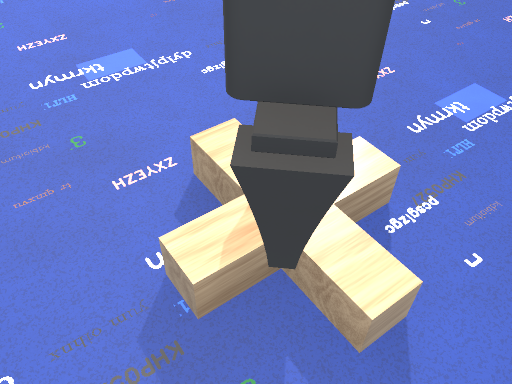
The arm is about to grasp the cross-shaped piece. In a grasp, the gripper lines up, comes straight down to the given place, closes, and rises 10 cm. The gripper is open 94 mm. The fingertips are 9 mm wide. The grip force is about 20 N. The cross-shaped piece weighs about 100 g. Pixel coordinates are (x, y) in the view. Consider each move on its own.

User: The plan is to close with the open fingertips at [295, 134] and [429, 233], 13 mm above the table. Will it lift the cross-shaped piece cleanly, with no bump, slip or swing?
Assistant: Yes

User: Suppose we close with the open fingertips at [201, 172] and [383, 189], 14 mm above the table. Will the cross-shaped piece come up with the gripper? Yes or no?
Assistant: No

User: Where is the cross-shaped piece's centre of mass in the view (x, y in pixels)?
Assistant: [287, 217]
